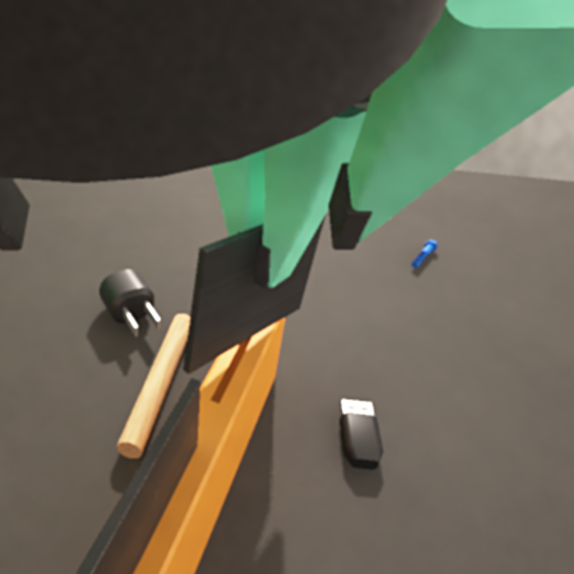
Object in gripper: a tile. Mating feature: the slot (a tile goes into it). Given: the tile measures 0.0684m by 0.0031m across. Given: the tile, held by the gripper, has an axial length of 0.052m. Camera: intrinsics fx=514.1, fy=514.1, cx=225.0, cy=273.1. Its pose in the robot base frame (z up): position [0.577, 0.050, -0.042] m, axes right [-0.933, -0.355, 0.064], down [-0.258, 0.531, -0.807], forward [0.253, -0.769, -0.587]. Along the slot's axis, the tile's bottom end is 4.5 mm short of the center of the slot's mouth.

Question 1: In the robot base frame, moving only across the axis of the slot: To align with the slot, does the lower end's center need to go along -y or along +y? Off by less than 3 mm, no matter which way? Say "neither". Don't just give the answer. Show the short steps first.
Move right ≈ -0.5 mm, along [-0.97, -0.25, 0.00]
Move to the far side ≈ 1.3 mm, along [0.25, -0.97, 0.00]
y: -0.5 × -0.25 + 1.3 × -0.97 = -1.1 mm
Final answer: neither
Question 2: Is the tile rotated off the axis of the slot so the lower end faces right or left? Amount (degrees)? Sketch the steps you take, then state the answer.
Lower end at (247, 336)
20 mm back along its center line: (255, 296)
If it were straight, that would be at (251, 298)
The difference has a component of 3.8 px right
At about 2.59 px/mm, that's 3.8 / 2.59 = 1.5 mm
Its upper end leans asin(1.5 / 20) = 4° that way, so its lower end points left
Final answer: Left, 4°
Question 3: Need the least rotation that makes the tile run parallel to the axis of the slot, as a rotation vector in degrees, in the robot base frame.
[-5, 3, 0]
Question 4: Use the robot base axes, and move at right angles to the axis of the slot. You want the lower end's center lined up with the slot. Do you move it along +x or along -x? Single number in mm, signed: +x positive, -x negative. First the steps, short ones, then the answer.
Move right ≈ -0.5 mm, along [-0.97, -0.25, 0.00]
Move to the far side ≈ 1.3 mm, along [0.25, -0.97, 0.00]
x: -0.5 × -0.97 + 1.3 × 0.25 = 0.8 mm
Final answer: 0.8
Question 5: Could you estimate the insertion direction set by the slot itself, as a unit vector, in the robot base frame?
[0.00, 0.00, -1.00]
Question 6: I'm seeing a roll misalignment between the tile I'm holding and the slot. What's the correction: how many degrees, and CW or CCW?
23° CCW
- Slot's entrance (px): (245, 342)
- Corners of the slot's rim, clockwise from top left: (265, 294), (273, 296), (219, 403), (210, 400)
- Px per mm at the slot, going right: 2.4
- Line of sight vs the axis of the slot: 47°
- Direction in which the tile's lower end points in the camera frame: [-0.14, 0.83, 0.53]
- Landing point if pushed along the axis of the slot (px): (246, 344)
